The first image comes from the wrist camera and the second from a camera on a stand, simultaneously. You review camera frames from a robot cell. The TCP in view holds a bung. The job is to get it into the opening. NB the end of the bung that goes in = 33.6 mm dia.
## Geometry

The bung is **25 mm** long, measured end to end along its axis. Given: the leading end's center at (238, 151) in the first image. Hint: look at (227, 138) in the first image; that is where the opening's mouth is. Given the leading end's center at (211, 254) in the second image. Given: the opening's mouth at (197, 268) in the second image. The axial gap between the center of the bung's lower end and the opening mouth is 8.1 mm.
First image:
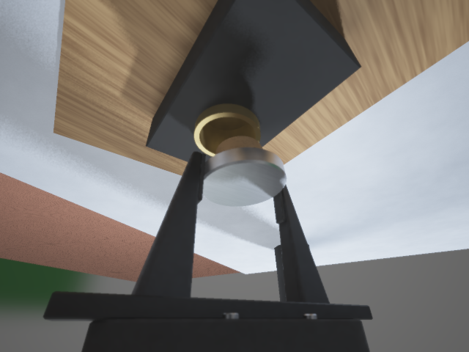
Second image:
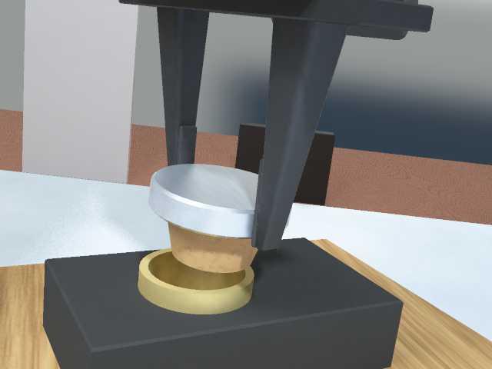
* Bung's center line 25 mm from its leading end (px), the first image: (243, 187)
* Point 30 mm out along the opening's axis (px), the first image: (228, 180)
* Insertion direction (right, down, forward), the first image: [-0.03, -0.83, 0.55]
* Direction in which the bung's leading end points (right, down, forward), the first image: [-0.08, -0.83, 0.55]
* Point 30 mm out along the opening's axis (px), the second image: (205, 186)
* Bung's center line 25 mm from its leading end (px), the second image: (223, 185)
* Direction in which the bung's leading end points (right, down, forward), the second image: [-0.16, 0.94, 0.29]
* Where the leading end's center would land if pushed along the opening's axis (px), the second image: (209, 276)
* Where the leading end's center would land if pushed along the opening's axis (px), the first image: (238, 141)
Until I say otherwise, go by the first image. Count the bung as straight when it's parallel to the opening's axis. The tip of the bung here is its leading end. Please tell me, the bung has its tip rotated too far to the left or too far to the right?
Too far to the left.
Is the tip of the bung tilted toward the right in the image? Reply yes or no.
no
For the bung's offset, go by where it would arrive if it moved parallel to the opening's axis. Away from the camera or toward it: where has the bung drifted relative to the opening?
Away from it
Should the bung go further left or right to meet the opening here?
left
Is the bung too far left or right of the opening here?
right
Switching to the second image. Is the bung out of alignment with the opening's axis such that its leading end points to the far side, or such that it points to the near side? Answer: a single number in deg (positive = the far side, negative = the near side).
2
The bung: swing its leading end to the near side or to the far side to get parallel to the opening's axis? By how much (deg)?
Near side, 2°
